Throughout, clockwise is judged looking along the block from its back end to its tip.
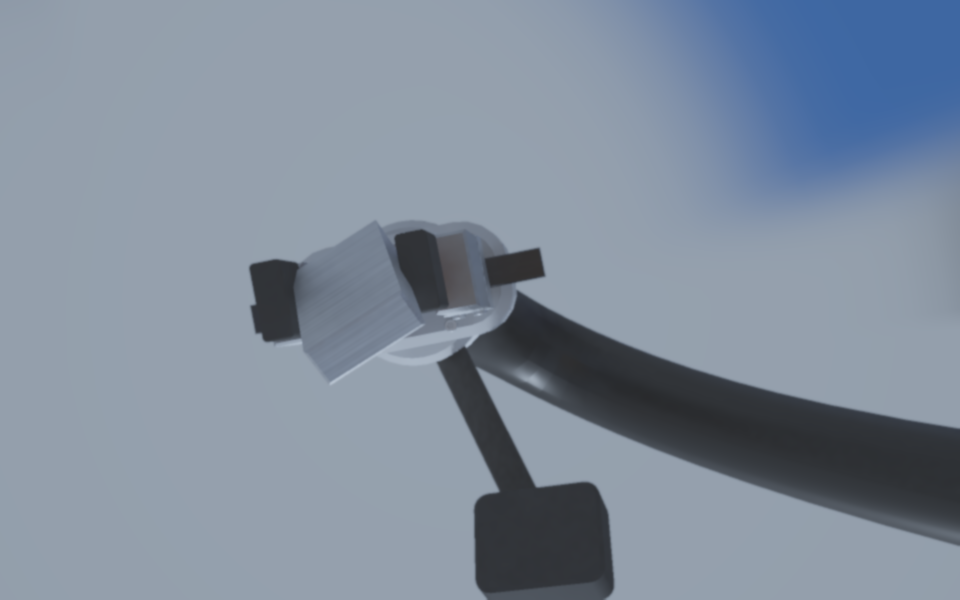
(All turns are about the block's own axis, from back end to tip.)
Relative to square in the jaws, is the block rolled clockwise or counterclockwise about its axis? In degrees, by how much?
clockwise, 18 degrees
